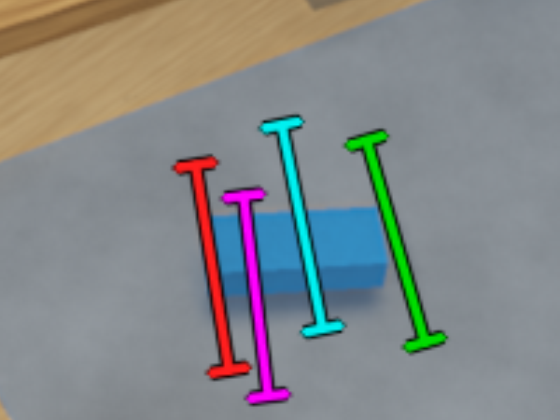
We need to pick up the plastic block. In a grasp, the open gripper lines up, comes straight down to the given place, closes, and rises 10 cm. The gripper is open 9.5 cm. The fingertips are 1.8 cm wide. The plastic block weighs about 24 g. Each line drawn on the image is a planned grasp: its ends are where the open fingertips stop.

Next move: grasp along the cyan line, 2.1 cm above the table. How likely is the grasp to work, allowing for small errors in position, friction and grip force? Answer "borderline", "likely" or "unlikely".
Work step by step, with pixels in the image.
Open fingertips: [281, 124] and [322, 328]
Way in: clear.
Between the pads: nothing. They close 0.5 cm short of it.
Answer: unlikely
